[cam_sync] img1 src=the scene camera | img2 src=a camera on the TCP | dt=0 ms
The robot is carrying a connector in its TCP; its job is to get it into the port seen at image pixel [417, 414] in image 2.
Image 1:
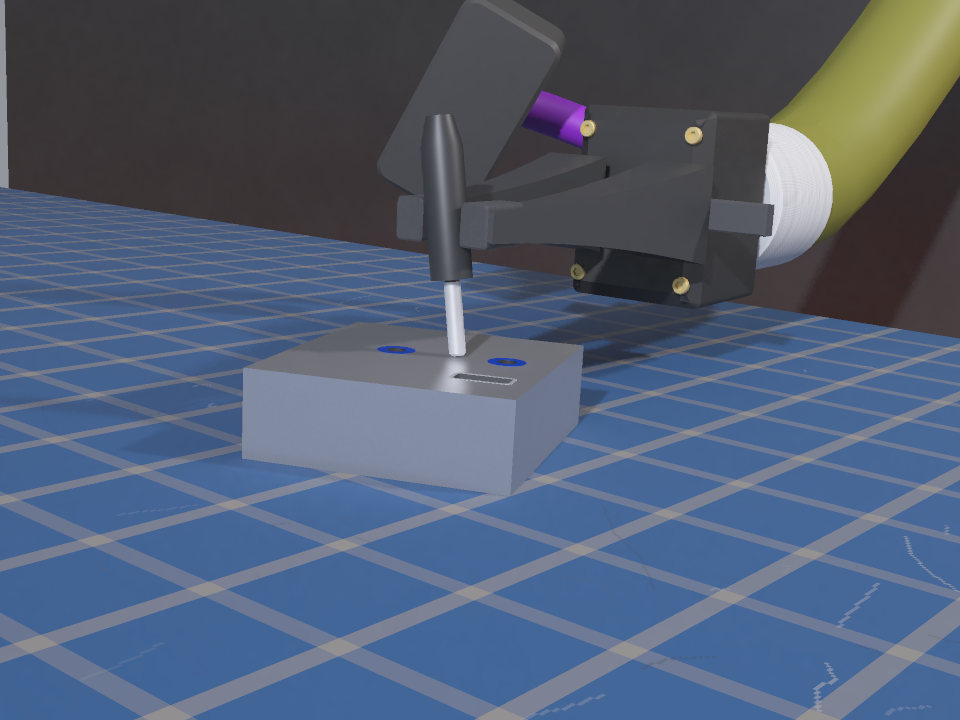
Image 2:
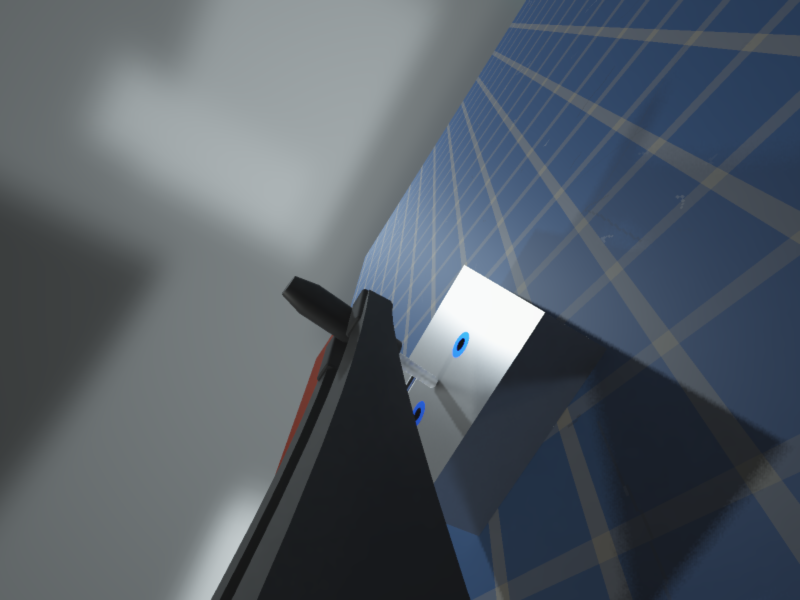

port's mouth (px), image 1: (507, 362)
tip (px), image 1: (457, 355)
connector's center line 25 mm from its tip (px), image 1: (449, 249)
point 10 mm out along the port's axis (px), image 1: (509, 319)
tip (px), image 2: (434, 383)
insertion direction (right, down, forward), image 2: [0.85, 0.45, 0.25]
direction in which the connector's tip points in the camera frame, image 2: [0.77, 0.56, 0.31]
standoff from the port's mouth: 0.4 mm
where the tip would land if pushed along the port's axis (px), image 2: (435, 384)
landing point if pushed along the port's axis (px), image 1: (457, 356)
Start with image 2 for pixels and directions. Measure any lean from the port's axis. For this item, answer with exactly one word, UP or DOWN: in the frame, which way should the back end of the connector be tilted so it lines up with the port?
DOWN
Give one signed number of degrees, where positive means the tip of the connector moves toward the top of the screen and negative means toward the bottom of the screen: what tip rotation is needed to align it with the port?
7
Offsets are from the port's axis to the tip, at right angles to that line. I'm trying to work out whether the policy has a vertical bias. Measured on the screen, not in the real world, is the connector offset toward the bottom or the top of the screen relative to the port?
Top
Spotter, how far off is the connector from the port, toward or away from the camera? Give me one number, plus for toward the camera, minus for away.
+3.9 mm
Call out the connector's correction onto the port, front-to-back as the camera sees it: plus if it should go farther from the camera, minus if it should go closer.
+3.9 mm
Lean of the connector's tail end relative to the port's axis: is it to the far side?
no
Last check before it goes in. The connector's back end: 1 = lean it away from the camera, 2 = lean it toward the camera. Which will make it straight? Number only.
1
